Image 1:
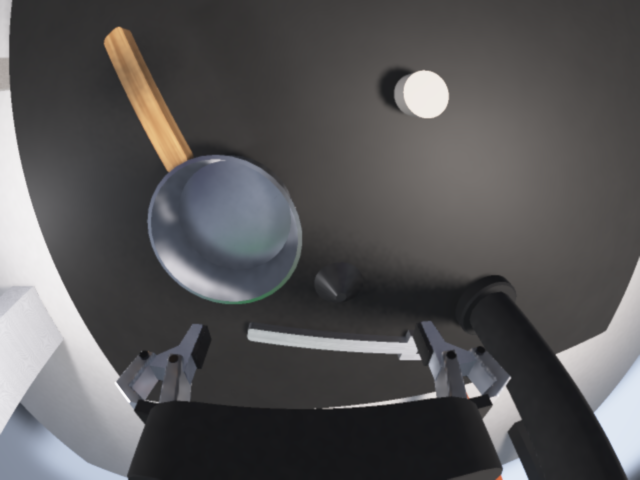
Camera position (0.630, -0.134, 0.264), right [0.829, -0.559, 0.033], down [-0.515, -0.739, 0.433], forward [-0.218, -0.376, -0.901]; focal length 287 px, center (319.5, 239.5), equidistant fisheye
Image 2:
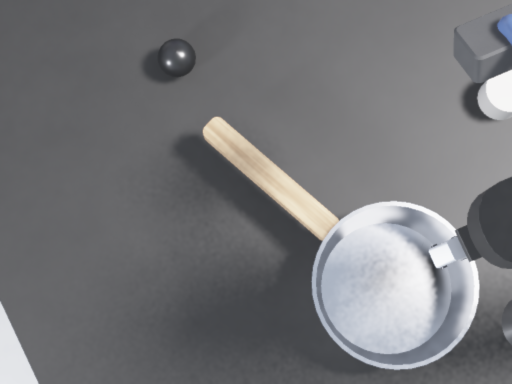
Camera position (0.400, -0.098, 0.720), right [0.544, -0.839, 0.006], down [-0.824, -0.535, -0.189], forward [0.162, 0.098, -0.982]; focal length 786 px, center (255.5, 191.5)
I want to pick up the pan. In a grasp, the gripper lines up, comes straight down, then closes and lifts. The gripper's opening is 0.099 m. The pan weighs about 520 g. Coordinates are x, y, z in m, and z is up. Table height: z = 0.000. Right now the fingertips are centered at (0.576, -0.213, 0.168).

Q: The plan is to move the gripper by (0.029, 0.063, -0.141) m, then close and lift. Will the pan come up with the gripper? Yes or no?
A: No

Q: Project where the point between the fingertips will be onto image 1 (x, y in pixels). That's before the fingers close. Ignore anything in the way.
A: (296, 143)

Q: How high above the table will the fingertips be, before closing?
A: 0.027 m
